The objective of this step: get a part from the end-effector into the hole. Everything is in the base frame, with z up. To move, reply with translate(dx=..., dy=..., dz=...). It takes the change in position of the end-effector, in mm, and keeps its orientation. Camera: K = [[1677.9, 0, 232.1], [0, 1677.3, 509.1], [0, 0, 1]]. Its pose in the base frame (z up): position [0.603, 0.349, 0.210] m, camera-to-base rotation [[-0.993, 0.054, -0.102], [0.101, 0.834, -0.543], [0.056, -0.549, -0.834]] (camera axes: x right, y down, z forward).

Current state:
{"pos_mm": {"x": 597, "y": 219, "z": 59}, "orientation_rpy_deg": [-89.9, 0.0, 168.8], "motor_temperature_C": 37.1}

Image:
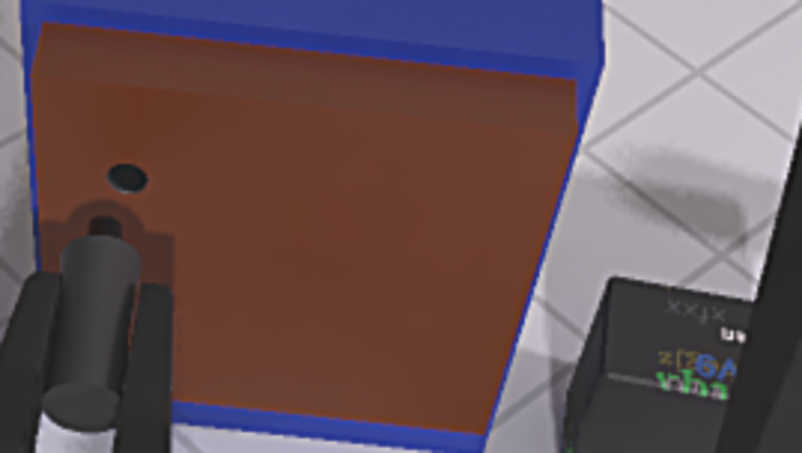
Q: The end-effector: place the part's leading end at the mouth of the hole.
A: translate(dx=-3, dy=-5, dz=3)
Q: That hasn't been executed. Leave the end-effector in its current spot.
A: translate(dx=0, dy=0, dz=0)
